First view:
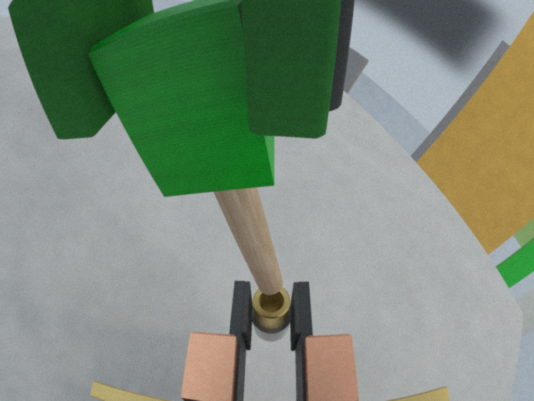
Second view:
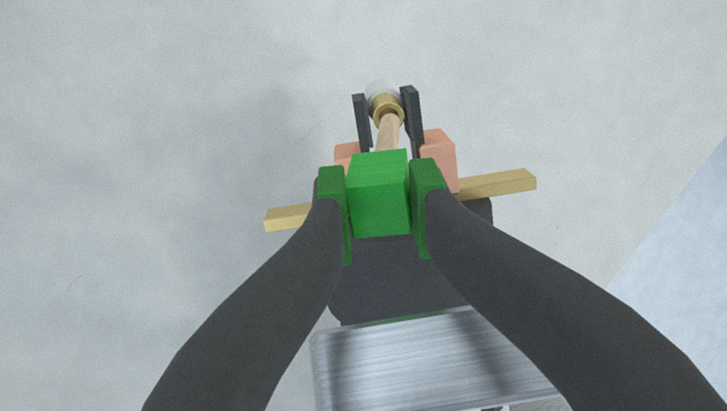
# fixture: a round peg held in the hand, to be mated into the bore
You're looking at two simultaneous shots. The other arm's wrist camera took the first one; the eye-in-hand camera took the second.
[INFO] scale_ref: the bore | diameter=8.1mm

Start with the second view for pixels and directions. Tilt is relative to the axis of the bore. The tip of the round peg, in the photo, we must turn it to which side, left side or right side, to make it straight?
left

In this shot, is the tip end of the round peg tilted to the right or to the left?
It's tilted to the right.

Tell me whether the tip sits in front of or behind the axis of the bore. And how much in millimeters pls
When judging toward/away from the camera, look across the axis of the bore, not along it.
1.6 mm in front

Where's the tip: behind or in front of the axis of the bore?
In front
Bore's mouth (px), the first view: [271, 300]
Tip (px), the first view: [270, 283]
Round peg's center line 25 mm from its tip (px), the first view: [252, 235]
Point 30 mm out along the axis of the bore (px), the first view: [272, 255]
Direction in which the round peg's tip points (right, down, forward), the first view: [0.14, 0.65, 0.75]
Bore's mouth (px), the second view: [388, 117]
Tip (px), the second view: [390, 123]
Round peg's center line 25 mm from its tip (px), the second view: [386, 147]
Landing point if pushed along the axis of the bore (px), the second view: [387, 114]
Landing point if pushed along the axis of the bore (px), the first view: [270, 296]
